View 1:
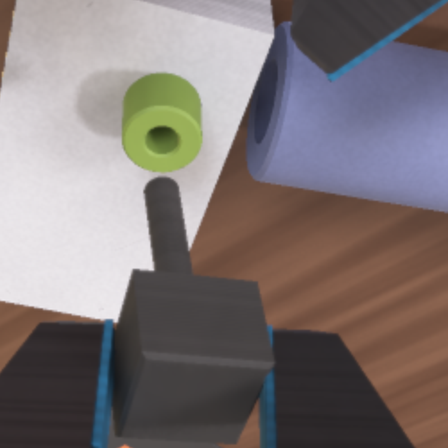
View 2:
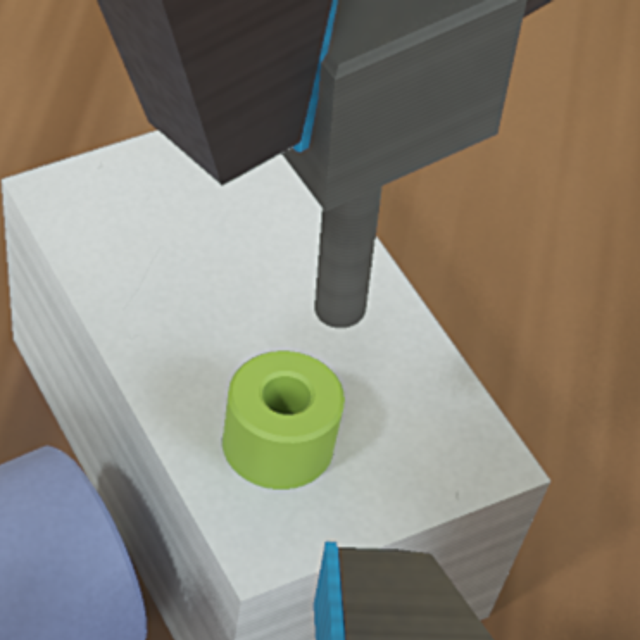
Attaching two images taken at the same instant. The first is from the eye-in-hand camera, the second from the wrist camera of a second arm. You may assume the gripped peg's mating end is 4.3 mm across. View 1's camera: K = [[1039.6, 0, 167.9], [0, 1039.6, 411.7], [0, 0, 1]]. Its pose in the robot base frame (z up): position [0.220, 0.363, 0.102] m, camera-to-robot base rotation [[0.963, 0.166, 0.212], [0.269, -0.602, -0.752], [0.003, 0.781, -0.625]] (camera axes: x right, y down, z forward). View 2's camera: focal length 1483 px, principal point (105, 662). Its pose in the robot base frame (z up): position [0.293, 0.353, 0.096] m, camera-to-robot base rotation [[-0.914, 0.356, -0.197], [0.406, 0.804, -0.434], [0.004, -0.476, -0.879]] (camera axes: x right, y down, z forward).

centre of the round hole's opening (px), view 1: (161, 141)
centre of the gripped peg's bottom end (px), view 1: (161, 189)
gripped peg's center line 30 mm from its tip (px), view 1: (189, 380)
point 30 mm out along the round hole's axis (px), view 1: (161, 305)
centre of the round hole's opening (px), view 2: (286, 393)
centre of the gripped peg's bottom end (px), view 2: (340, 309)
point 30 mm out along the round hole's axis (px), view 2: (332, 132)
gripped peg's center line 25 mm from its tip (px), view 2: (364, 67)
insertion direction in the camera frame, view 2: [0.00, 0.48, 0.88]
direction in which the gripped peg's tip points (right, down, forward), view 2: [0.08, 0.43, 0.90]
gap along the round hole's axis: 14.4 mm
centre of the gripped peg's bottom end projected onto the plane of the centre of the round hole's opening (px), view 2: (317, 419)
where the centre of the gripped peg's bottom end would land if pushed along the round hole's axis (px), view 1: (161, 116)

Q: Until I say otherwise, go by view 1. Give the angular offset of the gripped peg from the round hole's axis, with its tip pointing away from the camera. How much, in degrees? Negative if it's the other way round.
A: -1

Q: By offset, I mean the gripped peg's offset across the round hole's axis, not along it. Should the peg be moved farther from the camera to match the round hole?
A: Yes

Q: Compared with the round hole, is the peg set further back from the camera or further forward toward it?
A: Further forward

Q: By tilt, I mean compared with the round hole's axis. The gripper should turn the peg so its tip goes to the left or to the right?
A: So the tip goes to the right.

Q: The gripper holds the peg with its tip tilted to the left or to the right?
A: The tip is tilted to the left.

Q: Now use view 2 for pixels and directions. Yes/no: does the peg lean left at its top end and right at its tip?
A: yes

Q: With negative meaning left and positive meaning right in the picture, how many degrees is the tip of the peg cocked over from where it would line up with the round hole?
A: 4°

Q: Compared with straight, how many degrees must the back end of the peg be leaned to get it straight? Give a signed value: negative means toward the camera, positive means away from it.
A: +4°

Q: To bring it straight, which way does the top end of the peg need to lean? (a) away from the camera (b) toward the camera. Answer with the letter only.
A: a
